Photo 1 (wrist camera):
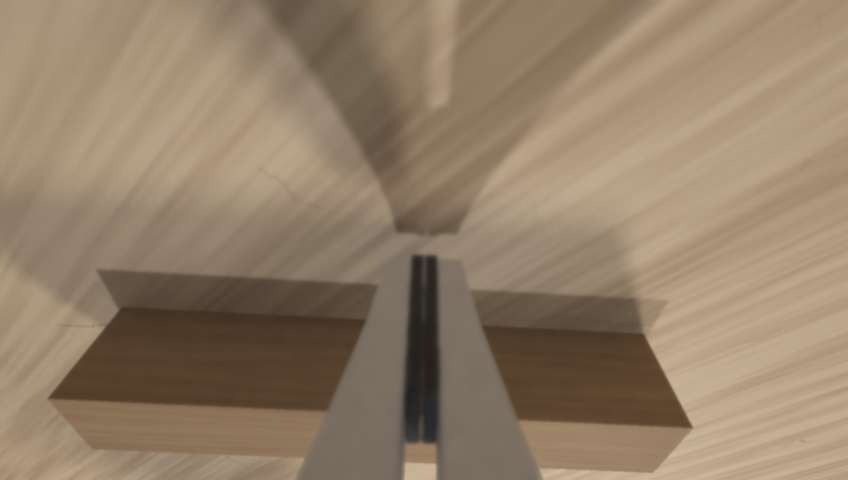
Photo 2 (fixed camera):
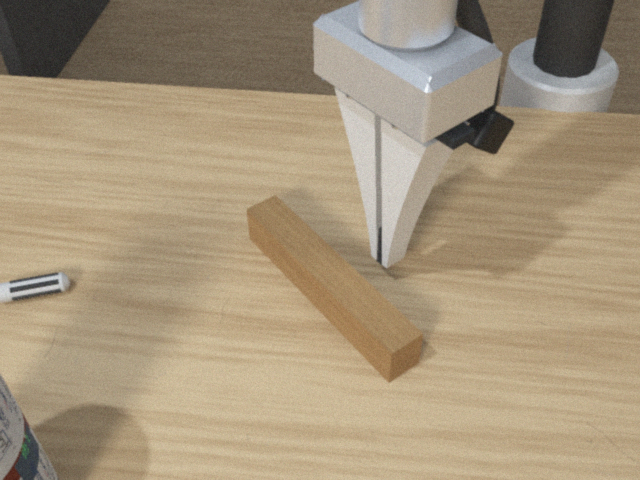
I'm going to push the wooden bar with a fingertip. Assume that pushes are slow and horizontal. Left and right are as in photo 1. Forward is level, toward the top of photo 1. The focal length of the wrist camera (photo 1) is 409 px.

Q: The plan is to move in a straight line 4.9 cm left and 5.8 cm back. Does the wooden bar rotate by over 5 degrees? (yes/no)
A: yes
